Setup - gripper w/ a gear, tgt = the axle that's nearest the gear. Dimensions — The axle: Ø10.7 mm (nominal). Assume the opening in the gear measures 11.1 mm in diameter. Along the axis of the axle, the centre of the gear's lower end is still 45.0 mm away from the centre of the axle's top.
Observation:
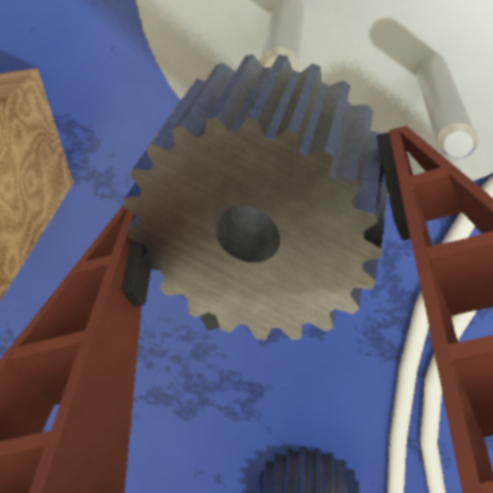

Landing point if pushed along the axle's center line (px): [289, 61]
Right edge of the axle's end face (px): [293, 70]
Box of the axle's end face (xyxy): [264, 55, 293, 81]
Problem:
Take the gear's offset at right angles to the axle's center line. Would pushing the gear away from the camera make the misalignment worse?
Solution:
No
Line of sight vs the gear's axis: 36°
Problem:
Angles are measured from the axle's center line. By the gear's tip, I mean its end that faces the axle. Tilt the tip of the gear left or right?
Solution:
Left
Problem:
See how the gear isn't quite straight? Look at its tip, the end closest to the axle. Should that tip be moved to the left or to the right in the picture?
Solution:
Left
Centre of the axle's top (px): [279, 68]
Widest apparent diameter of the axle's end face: 29 px
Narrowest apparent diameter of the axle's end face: 26 px
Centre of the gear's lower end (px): [277, 155]
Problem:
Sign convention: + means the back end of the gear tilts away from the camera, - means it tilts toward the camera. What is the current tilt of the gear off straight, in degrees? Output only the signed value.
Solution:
+3
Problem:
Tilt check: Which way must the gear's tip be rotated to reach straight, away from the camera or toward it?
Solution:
The tip must be rotated 3° away from the camera.
